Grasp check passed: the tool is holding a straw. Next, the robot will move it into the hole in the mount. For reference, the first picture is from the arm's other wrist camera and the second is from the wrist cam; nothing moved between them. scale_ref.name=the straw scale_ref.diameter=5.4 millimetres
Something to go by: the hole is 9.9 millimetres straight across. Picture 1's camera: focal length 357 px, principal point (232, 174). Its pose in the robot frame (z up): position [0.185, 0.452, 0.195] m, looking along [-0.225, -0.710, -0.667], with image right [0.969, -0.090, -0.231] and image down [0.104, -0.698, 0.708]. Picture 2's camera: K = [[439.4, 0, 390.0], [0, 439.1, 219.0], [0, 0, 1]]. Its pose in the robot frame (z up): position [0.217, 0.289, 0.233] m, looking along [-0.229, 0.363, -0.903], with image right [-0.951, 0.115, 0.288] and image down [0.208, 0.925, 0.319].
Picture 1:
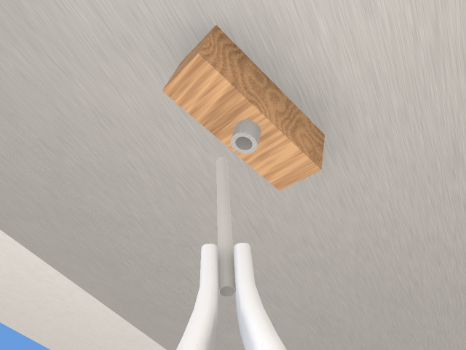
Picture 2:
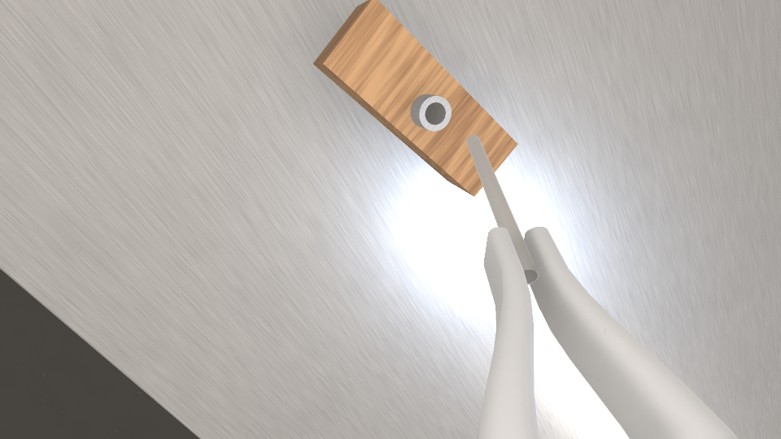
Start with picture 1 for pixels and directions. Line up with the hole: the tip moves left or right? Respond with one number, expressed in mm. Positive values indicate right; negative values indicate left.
8.1
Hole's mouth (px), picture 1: (243, 143)
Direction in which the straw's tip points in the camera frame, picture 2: [-0.02, -0.57, 0.82]
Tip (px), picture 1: (221, 161)
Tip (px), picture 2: (473, 141)

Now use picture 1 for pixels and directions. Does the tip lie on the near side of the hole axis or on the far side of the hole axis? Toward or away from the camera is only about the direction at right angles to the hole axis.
Near side
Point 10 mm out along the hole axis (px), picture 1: (239, 155)
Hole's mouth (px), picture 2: (435, 113)
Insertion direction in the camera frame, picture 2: [-0.29, -0.32, 0.90]
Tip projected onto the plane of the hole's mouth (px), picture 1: (233, 130)
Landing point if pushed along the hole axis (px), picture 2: (447, 132)

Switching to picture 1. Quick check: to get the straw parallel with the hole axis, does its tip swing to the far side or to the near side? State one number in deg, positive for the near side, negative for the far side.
18

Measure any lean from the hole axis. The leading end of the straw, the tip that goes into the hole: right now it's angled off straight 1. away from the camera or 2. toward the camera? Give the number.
1
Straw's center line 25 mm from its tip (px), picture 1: (222, 189)

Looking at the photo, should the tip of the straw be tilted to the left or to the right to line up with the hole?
To the right.

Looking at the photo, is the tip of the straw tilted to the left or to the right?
To the left.
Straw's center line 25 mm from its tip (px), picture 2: (485, 170)
